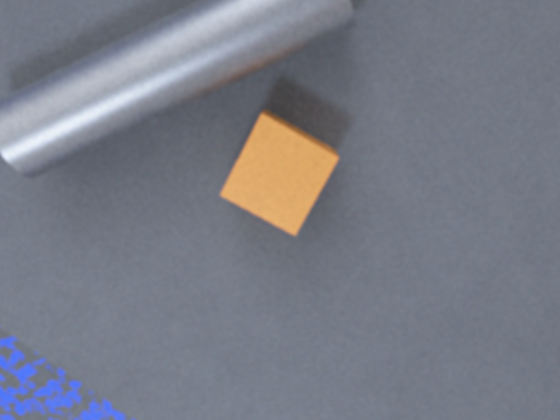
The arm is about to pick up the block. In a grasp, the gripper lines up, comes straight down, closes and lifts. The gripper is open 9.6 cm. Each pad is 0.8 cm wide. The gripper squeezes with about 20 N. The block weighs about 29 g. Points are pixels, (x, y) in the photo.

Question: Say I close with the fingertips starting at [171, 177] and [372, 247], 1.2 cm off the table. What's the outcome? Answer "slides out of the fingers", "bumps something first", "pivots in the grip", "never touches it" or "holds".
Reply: holds
